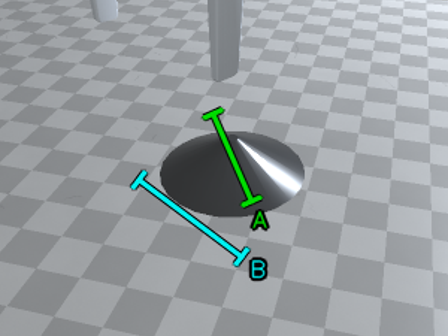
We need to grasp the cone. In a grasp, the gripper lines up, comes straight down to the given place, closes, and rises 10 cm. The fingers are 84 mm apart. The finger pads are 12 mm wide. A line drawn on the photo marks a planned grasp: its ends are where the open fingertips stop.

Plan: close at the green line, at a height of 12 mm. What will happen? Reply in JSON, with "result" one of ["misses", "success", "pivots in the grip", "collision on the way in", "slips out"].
{"result": "slips out"}
